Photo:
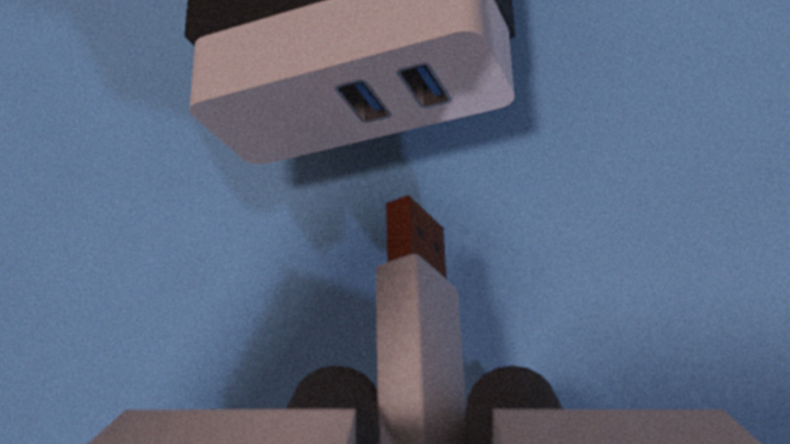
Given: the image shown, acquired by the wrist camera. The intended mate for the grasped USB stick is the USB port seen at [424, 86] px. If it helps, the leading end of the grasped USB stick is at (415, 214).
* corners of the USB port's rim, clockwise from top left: (398, 71), (425, 63), (449, 100), (424, 107)
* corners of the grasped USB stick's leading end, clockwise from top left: (384, 201), (408, 193), (444, 227), (421, 234)
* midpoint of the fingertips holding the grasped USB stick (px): (424, 422)
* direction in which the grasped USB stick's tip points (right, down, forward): [-0.04, -0.85, 0.52]
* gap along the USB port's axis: 29.8 mm
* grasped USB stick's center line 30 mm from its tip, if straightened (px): (421, 389)
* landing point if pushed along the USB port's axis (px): (410, 66)
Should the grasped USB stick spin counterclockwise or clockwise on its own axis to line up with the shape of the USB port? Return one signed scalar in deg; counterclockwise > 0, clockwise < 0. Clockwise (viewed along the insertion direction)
-8
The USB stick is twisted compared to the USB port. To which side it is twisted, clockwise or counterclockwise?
Counterclockwise
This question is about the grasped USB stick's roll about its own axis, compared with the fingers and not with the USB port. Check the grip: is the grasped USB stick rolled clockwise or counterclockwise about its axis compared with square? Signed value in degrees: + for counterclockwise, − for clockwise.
30
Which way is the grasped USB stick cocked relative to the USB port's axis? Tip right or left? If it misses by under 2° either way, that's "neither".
neither
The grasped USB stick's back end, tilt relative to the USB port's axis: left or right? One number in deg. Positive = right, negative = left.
0
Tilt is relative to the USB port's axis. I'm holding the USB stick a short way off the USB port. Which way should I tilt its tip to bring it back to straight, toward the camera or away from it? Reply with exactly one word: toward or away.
toward
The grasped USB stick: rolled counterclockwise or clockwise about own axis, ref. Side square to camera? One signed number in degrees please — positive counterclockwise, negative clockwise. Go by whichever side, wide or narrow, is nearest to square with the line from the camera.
29
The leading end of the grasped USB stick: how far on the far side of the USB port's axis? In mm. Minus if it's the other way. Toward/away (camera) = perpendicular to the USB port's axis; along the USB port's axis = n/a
-6.2
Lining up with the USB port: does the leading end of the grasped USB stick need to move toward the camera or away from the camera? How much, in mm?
away, 6.2 mm
